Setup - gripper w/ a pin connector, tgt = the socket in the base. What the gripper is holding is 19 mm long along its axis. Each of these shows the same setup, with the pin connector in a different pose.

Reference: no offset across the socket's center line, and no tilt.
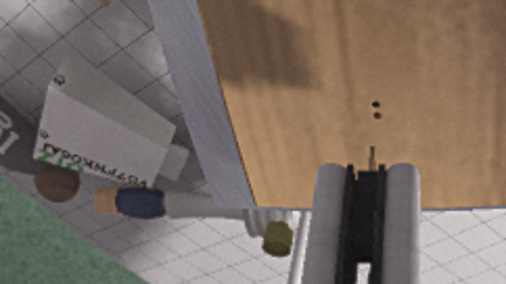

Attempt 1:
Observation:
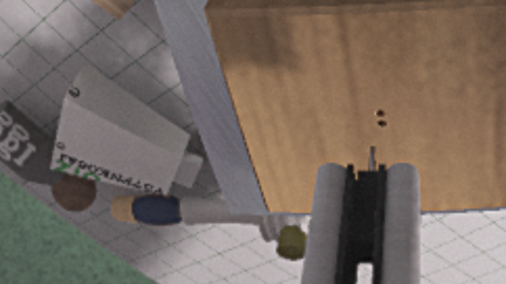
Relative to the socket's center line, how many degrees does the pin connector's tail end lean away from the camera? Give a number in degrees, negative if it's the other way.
0

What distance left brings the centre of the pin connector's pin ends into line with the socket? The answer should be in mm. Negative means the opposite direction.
-0.9

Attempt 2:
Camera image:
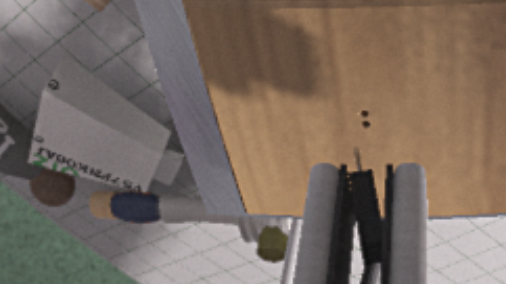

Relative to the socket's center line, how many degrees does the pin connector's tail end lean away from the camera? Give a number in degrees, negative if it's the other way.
-1

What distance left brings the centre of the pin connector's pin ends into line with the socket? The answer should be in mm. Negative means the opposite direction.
-0.7

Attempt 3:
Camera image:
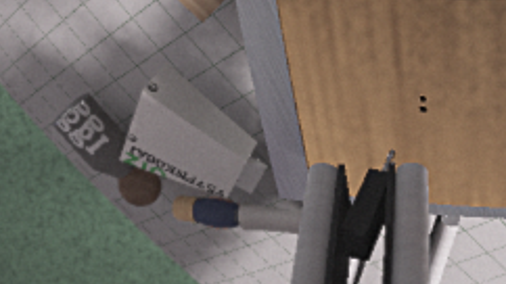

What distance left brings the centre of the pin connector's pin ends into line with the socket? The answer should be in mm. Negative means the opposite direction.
-2.3

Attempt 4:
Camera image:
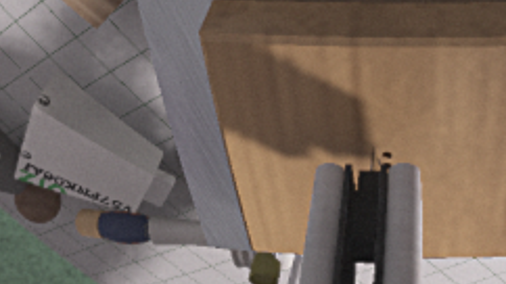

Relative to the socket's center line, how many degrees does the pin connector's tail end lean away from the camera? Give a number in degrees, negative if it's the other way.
0

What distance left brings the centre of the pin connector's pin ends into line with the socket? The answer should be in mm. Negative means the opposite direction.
-1.6

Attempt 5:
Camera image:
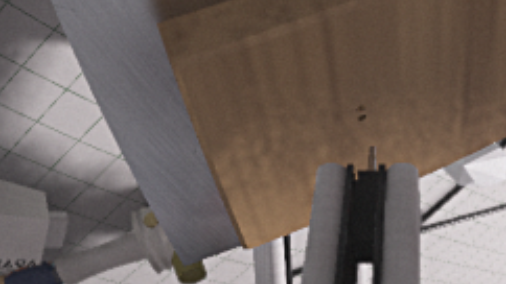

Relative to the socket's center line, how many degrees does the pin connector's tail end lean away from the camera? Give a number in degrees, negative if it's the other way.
-15

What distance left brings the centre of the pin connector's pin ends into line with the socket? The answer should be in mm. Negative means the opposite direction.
-1.9

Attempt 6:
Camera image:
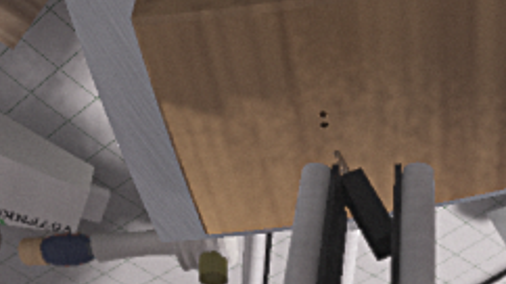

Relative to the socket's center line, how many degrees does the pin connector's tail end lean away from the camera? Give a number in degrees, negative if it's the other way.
-1

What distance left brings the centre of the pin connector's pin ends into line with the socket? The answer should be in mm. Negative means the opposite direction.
1.2

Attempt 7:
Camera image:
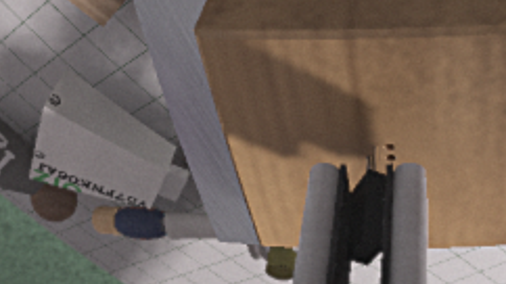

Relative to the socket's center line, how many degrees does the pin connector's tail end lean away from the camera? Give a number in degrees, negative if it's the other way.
0

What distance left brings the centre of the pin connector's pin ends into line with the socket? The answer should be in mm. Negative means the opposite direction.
-2.6
